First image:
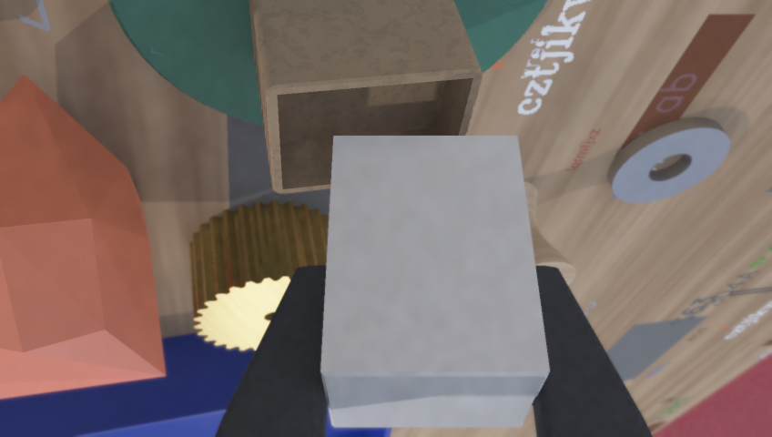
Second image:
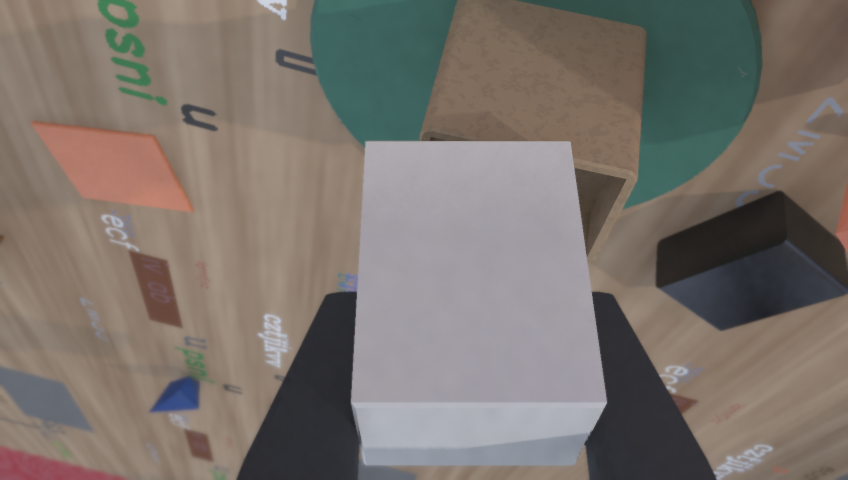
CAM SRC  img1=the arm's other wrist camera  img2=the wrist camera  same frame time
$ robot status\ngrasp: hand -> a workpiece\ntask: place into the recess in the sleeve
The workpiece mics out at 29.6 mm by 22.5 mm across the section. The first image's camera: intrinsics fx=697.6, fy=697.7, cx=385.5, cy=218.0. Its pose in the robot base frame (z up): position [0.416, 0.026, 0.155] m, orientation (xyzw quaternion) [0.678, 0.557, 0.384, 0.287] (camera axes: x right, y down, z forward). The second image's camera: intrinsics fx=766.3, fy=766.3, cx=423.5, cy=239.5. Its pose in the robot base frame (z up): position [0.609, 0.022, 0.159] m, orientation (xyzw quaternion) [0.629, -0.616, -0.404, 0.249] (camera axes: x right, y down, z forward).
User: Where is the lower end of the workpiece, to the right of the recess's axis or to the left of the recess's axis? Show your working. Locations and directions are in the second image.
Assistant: Leading end at (464, 186), recess at (513, 202)
Gap along the axis ≈ 4.2 mm
Pushed straight in, it lands at (469, 166)
Its miss has a component of 51.0 px to the left
Scale that way ≈ 6.14 px/mm
Offset = 51.0 / 6.14 = 8.3 mm
Answer: Left
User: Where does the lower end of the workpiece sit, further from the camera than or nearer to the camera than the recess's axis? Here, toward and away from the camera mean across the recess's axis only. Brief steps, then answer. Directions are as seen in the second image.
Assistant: The second image: leading end at (464, 186), recess at (513, 202)
The first image: leading end at (422, 175), recess at (372, 137)
Let g be the gap along the axis, d the offset away from the second image's camera, and s the offset to the right in the second image
s ≈ -8.3 mm
In the second image it looks -1.2 mm out along the axis: 0.79 g + 0.61 d + 0.02 s = -1.2
In the first image it looks 8.7 mm out along the axis: 0.77 g - 0.62 d - 0.12 s = 8.7
Solving: g = 4.2 mm, d = -7.2 mm
Answer: Nearer
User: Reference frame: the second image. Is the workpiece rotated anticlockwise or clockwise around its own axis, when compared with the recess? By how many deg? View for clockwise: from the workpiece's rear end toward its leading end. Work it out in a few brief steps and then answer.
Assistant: Across its leading end, its midline runs from (373, 186) to (555, 186)
Matched to the recess, that would run from (373, 181) to (554, 191)
So it's rolled about 5° anticlockwise
Answer: 5° anticlockwise
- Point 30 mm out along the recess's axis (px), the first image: (412, 294)
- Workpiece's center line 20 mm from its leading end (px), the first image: (426, 276)
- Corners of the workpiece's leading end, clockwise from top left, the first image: (336, 135), (514, 135), (496, 210), (343, 210)
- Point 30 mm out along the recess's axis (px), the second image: (485, 364)
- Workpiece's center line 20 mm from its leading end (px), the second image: (468, 297)
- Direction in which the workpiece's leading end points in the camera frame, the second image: [0.00, -0.83, 0.56]
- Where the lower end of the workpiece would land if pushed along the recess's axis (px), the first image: (417, 157)
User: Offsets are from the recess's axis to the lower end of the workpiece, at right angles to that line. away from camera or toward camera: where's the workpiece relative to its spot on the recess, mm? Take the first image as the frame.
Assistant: away from camera, 8.8 mm
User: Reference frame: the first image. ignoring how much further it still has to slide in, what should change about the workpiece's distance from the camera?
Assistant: make it closer
